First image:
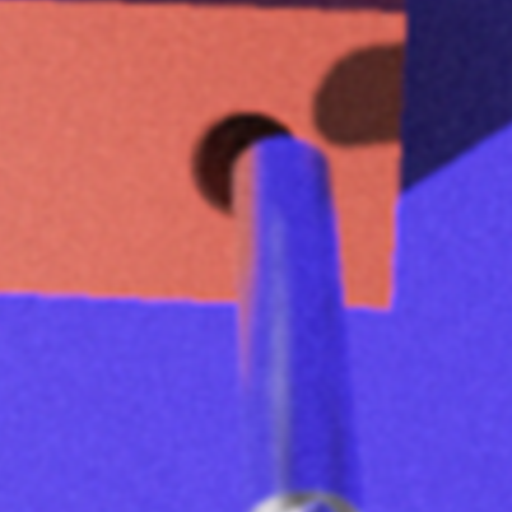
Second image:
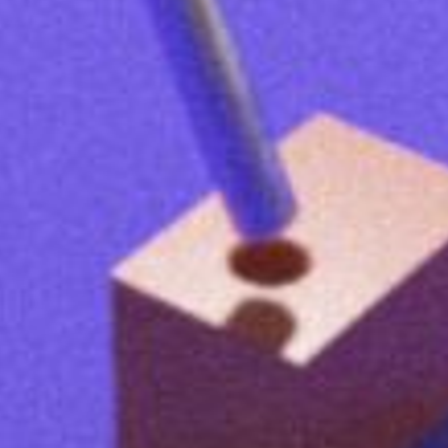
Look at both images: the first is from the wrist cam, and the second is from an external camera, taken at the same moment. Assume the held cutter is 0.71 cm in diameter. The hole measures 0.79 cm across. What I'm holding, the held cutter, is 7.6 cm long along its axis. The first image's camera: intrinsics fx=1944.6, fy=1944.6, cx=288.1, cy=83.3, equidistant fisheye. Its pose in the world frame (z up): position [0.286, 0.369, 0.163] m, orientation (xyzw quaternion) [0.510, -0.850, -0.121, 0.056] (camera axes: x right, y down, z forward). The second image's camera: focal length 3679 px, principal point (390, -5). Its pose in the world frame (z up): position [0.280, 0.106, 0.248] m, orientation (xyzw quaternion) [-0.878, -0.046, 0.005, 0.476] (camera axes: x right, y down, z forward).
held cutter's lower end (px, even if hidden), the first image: (282, 170)
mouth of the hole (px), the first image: (249, 164)
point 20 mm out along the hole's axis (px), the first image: (235, 257)
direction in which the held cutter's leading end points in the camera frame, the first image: [-0.04, -0.59, 0.81]
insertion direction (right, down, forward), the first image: [0.03, -0.26, 0.96]
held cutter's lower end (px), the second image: (268, 226)
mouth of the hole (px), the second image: (269, 261)
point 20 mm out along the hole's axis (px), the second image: (272, 97)
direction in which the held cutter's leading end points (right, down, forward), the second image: [0.30, 0.87, 0.40]
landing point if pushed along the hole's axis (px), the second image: (267, 280)
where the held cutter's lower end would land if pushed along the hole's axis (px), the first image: (285, 143)

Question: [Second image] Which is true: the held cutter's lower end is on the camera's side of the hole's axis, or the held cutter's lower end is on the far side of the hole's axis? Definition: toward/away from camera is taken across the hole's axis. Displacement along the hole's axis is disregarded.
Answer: camera's side

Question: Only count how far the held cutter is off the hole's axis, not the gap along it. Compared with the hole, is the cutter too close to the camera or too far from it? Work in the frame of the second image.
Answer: Too close

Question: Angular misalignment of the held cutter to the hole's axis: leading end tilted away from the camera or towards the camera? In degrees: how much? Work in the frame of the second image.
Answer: towards, 8.8°

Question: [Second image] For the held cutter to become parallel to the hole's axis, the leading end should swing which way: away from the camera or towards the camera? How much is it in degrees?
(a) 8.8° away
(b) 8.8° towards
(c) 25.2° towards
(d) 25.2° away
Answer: a

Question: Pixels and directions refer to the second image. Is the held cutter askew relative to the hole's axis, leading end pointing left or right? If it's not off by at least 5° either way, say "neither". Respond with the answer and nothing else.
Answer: right

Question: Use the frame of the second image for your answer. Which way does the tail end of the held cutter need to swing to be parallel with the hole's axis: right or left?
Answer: right
